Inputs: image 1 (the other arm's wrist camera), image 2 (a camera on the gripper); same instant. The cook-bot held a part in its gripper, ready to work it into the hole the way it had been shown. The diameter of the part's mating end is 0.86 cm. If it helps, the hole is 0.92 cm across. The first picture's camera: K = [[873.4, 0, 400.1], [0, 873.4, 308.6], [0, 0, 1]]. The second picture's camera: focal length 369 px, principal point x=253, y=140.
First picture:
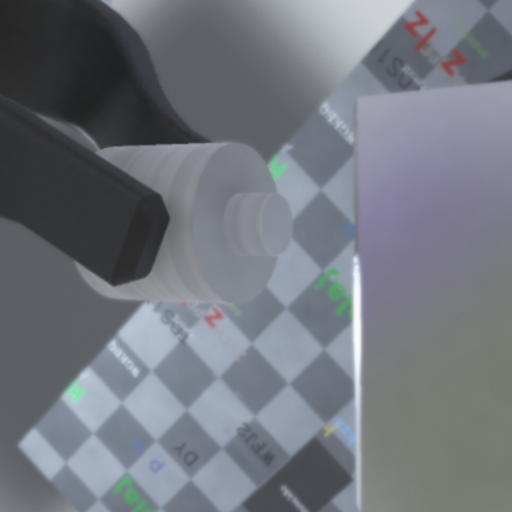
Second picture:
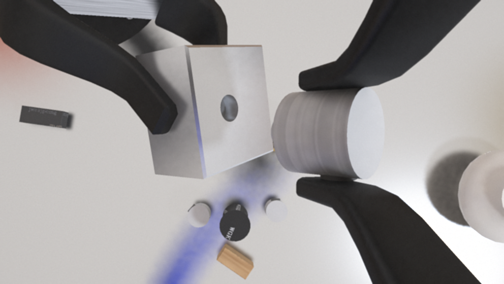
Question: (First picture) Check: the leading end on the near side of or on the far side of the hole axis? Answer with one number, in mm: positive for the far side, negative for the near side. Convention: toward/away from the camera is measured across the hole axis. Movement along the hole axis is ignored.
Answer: 7.5
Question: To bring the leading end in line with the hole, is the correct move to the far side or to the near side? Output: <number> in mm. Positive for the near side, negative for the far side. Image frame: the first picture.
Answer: 7.5
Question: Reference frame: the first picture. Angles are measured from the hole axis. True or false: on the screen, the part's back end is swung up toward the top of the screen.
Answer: True
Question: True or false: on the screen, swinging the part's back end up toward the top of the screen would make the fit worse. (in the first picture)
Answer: True
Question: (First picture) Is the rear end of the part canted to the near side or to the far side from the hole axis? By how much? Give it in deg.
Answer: 1° to the far side
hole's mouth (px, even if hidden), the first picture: x=426, y=270
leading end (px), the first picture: x=277, y=224
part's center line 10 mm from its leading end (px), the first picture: x=215, y=224
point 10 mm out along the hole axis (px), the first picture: x=349, y=272
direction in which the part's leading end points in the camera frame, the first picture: [0.92, 0.04, -0.38]
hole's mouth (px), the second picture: x=229, y=108
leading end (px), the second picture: x=279, y=132
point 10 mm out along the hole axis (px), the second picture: x=253, y=106
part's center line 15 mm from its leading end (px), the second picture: x=326, y=132
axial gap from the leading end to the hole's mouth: 23.8 mm
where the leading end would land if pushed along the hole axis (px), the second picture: x=218, y=132
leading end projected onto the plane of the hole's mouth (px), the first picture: x=445, y=216
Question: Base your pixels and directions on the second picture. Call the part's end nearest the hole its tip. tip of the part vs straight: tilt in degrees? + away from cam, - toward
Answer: +3°
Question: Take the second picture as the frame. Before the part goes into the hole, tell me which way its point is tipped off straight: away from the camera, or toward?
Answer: Away
